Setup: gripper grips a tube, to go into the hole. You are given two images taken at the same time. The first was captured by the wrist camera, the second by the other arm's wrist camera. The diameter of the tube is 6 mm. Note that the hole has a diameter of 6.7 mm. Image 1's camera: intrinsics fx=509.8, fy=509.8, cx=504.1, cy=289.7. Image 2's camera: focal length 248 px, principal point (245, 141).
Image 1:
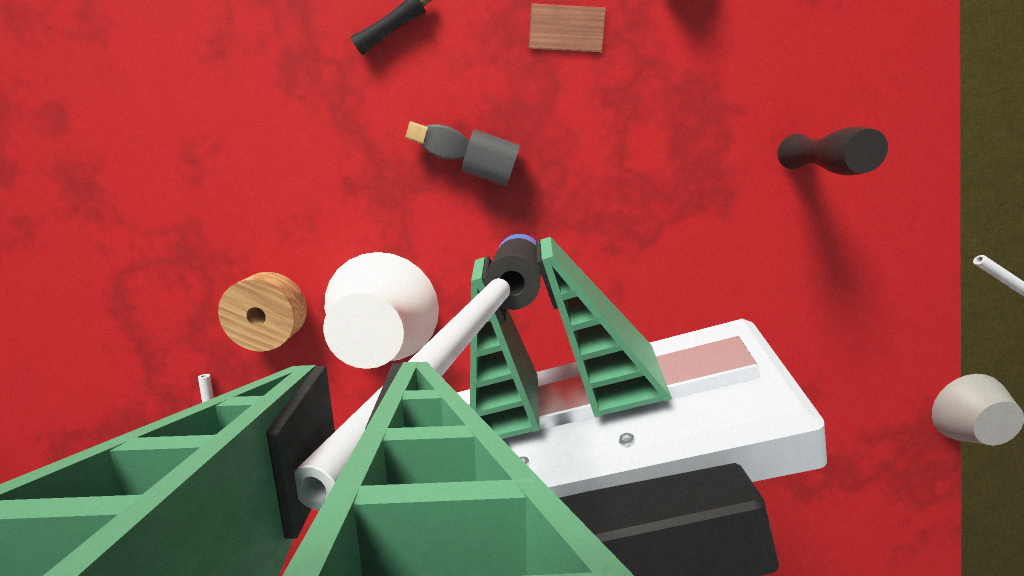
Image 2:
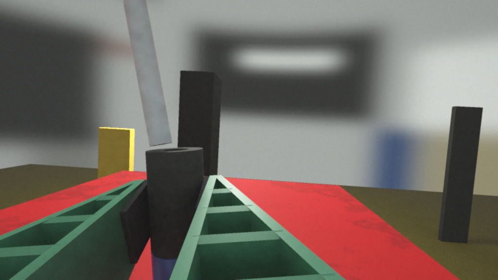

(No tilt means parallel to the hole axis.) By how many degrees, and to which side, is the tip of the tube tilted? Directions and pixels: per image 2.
7° to the right

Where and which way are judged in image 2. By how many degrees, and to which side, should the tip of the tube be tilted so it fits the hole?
7° to the left

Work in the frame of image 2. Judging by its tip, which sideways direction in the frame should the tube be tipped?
Left

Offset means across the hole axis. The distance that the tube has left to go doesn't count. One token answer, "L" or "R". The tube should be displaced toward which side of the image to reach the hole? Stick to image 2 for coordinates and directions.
R

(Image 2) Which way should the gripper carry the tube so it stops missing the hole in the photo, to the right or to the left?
It should carry it to the right.

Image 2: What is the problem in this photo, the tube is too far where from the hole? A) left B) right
A

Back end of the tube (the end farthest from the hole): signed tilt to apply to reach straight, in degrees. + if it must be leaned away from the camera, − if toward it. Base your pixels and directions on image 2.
-5°

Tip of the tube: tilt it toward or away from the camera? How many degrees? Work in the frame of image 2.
Away, 5°
